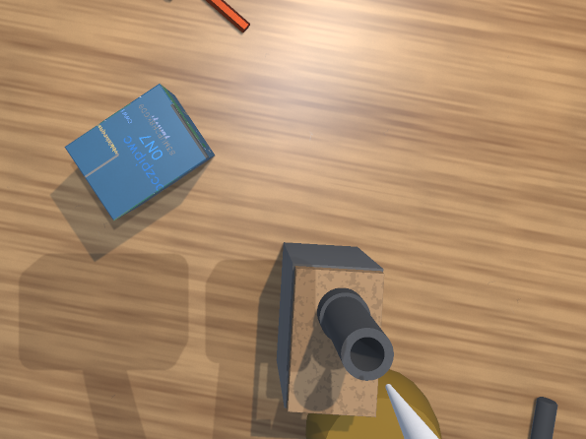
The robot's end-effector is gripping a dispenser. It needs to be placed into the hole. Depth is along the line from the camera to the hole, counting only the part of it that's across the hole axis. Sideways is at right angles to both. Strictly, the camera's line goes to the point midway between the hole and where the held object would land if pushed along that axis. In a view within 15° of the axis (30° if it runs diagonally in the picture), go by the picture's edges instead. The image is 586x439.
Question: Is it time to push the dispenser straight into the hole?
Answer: Yes. It's lined up and straight, so push it straight in.
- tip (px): [388, 386]
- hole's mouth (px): [367, 354]
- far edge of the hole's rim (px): [376, 368]
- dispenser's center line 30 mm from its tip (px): [413, 428]
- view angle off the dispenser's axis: 26.9°
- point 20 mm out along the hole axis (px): [378, 373]
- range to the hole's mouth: 26.0 cm
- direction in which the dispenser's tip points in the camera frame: [0.01, 0.00, 1.00]
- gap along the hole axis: 34 mm
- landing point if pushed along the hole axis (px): [367, 352]
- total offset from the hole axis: 1 mm
